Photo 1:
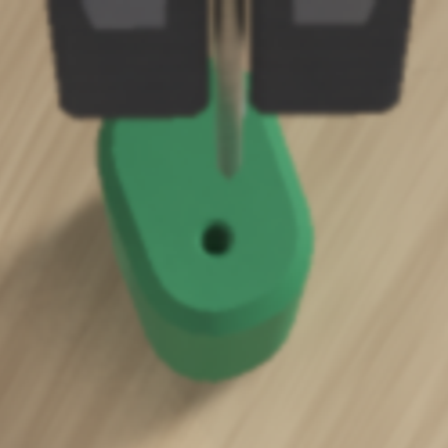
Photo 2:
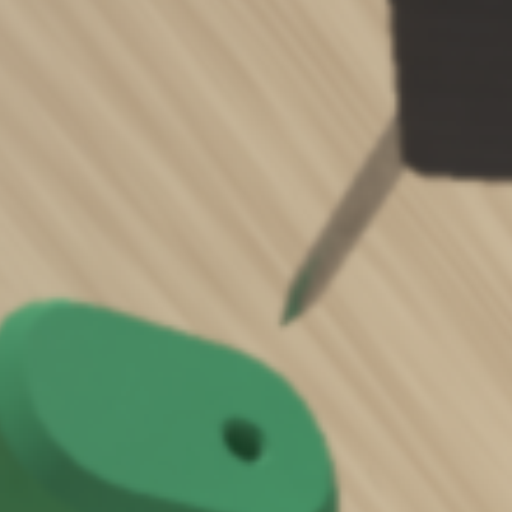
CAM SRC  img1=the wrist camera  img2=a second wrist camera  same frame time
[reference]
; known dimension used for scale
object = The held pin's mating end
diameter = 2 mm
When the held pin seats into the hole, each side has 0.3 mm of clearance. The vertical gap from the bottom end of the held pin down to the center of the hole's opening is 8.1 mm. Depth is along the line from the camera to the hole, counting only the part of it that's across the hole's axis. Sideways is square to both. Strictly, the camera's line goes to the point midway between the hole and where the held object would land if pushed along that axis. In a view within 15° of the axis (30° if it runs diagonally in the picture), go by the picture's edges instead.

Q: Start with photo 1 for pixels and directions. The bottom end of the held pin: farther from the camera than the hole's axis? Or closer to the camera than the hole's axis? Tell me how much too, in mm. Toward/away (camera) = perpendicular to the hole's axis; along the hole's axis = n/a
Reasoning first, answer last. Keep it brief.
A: Photo 1: bottom at (228, 178), hole at (215, 238)
Photo 2: bottom at (281, 325), hole at (245, 440)
Let g be the gap along the axis, d the offset away from photo 1's camera, and s the offset to the right in photo 1
s ≈ 0.9 mm
In photo 1 it looks 4.3 mm out along the axis: 0.33 g + 0.94 d - 0.01 s = 4.3
In photo 2 it looks 6.4 mm out along the axis: 0.74 g - 0.09 d + 0.66 s = 6.4
Solving: g = 8.1 mm, d = 1.8 mm
Answer: 1.8 mm farther
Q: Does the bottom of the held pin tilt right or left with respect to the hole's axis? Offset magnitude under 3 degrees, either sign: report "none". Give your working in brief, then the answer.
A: Bottom at (228, 178)
20 mm back along its center line: (229, 40)
If it were straight, that would be at (237, 40)
The difference has a component of 8.8 px left
At about 16.06 px/mm, that's 8.8 / 16.06 = 0.5 mm
Its back end leans asin(0.5 / 20) = 1° that way, so its bottom points right
Answer: none
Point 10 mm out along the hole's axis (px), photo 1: (217, 191)
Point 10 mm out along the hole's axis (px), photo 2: (319, 330)
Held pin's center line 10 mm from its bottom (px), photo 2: (364, 197)
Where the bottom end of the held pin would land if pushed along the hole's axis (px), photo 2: (224, 415)
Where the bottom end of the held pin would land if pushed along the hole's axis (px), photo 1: (226, 217)
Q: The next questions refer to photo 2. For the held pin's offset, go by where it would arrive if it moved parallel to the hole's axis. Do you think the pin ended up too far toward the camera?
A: No
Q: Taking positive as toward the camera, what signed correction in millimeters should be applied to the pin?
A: +0.6 mm
